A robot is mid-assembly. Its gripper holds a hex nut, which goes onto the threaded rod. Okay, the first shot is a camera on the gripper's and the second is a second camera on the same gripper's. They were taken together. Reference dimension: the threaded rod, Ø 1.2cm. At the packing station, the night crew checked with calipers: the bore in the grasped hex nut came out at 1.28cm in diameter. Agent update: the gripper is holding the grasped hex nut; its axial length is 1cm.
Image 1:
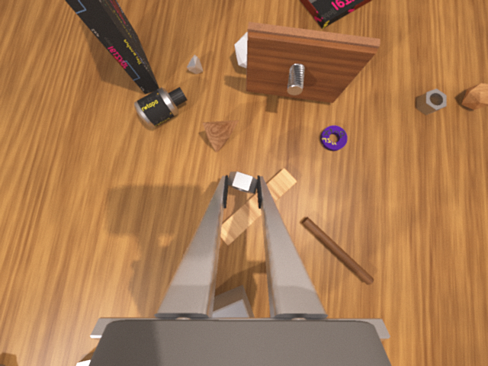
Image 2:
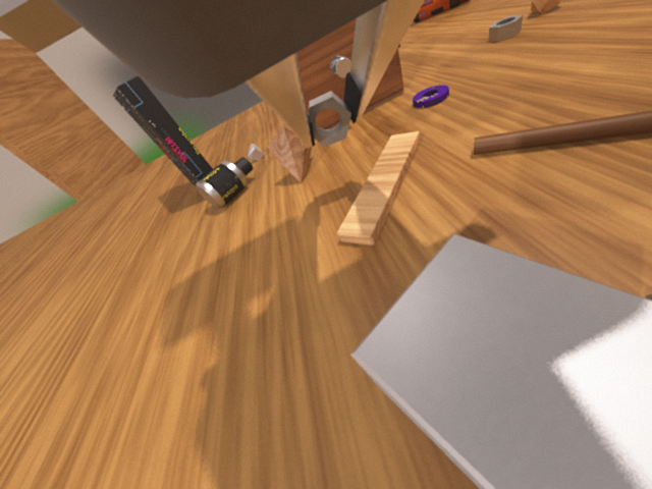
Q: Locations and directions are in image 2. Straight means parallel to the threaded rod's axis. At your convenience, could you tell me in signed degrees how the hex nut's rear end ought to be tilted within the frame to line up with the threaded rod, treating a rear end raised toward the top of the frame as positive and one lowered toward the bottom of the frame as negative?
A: +4°

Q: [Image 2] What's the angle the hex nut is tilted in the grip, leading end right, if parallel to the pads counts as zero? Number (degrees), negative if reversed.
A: 18

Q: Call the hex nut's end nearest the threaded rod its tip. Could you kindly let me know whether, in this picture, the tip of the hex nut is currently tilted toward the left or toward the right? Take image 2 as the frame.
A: The tip is tilted toward the right.

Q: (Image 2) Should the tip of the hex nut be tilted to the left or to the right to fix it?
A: The tip should be tilted to the left.

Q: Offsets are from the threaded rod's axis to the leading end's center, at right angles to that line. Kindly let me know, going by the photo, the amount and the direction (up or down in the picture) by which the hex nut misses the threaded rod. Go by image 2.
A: Down, 12.5 mm

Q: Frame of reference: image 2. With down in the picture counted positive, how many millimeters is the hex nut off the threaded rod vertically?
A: 12.5 mm
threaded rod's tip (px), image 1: [294, 90]
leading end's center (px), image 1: [244, 176]
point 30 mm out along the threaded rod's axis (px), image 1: [290, 127]
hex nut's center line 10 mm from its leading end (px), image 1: [240, 189]
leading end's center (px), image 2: [327, 116]
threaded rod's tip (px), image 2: [344, 68]
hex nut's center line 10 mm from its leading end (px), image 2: [328, 123]
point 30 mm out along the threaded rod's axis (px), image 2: [356, 73]
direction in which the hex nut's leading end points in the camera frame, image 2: [-0.03, -0.71, 0.71]
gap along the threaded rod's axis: 71.2 mm
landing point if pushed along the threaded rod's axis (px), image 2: [307, 90]
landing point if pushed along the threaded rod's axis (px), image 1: [257, 87]

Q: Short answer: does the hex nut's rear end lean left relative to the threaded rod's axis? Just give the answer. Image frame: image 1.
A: yes

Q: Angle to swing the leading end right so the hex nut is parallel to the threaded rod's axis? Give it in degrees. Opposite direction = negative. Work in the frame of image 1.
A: -10
